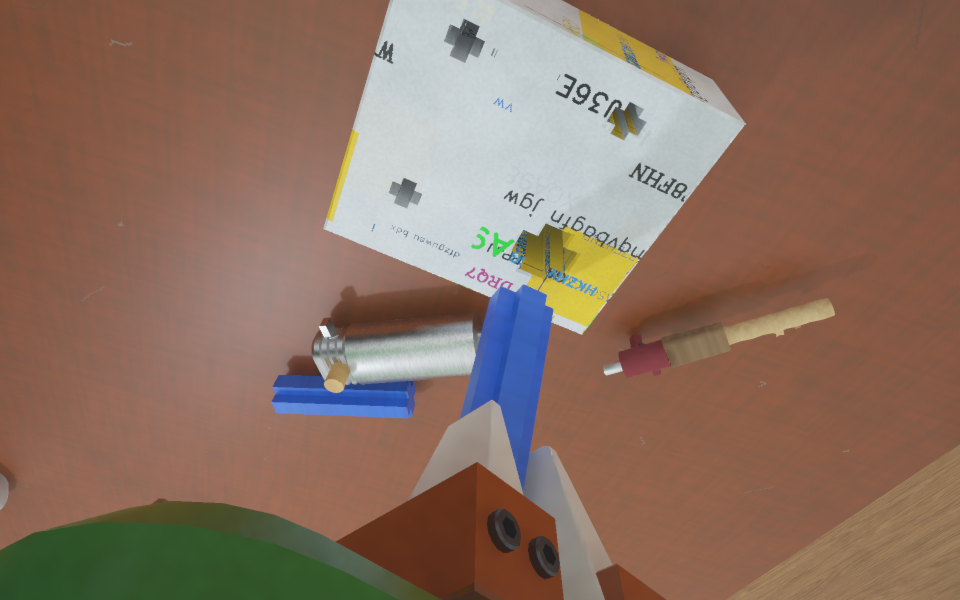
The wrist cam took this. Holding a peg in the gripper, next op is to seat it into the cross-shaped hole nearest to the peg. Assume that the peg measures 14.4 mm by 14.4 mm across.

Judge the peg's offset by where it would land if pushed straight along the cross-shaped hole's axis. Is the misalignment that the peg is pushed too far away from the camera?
Yes
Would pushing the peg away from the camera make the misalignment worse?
Yes
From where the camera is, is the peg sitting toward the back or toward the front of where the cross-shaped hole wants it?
back
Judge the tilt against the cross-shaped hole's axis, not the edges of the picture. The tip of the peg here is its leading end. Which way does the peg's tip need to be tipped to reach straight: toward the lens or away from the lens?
Away from the lens, by 16°.
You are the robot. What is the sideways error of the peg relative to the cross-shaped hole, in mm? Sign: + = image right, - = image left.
-4.9 mm
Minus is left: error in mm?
-4.9 mm
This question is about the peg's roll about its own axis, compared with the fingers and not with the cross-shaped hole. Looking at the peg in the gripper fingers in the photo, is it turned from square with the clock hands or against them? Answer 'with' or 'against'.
against
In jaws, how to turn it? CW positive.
+22°
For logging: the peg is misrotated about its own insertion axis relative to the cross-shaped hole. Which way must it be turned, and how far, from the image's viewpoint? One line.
counterclockwise 2 degrees
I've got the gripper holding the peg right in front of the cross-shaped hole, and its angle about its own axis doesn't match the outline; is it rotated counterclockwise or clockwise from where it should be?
It's rotated 2° clockwise from where it should be.
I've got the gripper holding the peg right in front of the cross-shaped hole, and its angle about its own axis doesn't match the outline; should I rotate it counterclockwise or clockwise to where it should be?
Rotate it 2° counterclockwise.
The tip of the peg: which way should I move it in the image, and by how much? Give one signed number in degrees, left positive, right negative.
7°
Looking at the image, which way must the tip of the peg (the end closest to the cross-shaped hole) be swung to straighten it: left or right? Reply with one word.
left
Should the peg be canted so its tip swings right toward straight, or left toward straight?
Left
